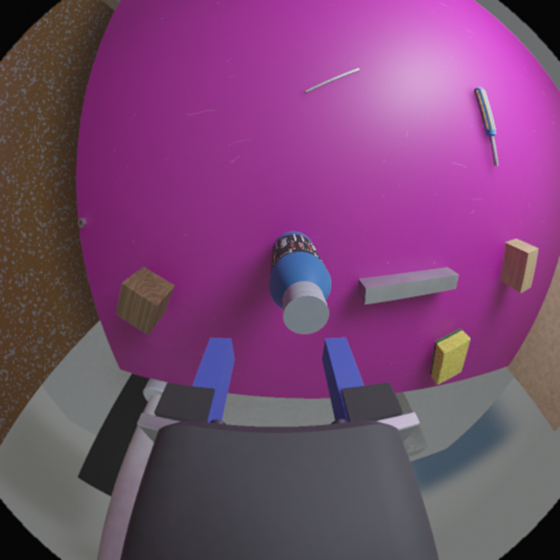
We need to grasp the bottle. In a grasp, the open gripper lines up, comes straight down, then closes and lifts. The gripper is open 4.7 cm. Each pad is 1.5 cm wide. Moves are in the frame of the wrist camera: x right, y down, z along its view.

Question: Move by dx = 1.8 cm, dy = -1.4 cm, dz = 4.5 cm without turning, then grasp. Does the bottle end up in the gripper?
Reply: Yes.

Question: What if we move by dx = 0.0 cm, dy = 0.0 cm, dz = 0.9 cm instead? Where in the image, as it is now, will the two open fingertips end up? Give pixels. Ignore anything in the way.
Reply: (236, 343) and (320, 343)

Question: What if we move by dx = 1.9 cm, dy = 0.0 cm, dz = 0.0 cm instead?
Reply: (268, 349) and (356, 346)
